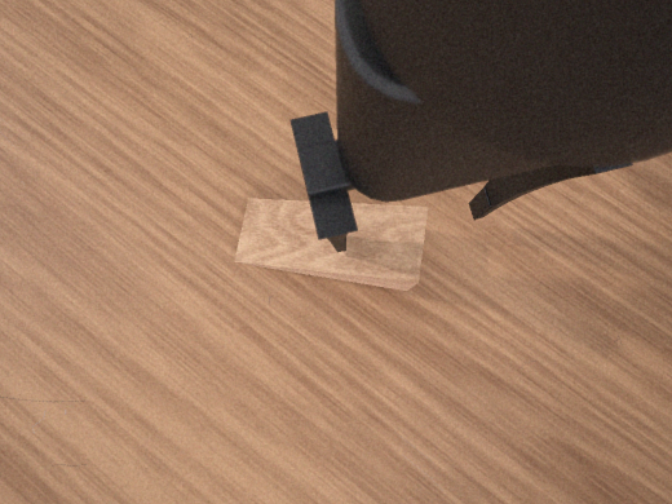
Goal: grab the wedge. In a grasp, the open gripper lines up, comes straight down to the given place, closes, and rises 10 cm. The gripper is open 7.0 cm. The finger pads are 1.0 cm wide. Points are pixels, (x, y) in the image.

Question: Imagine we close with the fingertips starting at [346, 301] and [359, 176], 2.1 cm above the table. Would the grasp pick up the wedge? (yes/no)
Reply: yes
